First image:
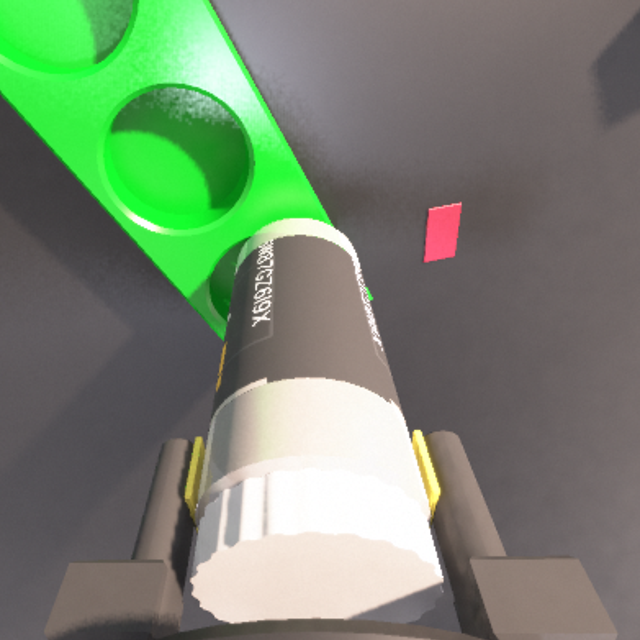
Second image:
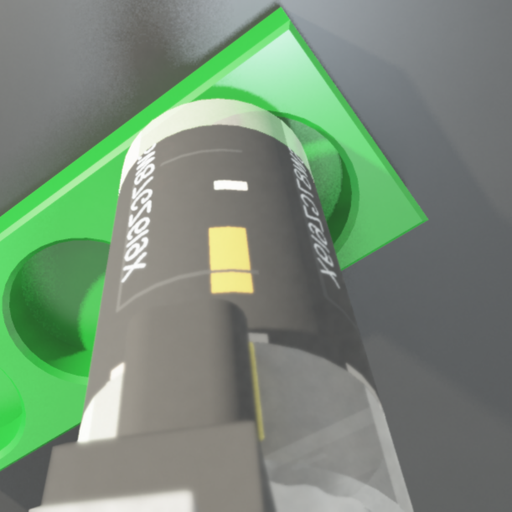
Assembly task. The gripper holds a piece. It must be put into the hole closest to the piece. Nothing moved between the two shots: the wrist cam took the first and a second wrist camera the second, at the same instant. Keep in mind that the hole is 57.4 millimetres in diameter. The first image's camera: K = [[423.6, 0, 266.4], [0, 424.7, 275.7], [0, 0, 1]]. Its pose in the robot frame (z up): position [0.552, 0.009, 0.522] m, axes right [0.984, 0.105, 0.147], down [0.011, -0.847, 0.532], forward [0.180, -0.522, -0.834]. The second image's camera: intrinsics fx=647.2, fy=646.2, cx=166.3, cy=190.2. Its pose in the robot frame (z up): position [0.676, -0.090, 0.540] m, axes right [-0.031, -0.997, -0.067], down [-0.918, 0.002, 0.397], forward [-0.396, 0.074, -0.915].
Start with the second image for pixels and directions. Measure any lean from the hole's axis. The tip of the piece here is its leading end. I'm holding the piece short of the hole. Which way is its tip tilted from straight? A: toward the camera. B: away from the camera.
A
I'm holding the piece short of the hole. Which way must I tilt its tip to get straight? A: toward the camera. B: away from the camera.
B
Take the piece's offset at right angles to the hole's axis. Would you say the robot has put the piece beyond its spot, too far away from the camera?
No
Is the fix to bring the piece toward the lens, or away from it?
Away from the lens, 12.1 mm.
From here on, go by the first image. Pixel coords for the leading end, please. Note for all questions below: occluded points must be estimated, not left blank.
(296,271)
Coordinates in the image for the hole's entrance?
(268,289)
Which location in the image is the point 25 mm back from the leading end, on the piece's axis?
(298,303)
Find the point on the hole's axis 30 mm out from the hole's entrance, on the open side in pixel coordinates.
(279,328)
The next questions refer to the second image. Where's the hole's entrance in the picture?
(260,204)
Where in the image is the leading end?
(214,180)
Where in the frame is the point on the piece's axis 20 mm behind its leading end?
(217,218)
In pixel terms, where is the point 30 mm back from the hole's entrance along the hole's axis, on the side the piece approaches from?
(267,249)
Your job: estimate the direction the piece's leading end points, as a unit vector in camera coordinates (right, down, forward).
[0.03, -0.55, 0.84]
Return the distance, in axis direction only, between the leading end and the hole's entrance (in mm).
6.2
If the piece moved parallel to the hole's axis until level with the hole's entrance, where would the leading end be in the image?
(214,172)
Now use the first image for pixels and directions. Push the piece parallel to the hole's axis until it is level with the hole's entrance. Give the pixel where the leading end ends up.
(294,264)
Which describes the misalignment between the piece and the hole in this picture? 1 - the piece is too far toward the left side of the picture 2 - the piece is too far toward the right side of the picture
2
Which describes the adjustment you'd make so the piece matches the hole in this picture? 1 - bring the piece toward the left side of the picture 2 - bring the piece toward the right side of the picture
1
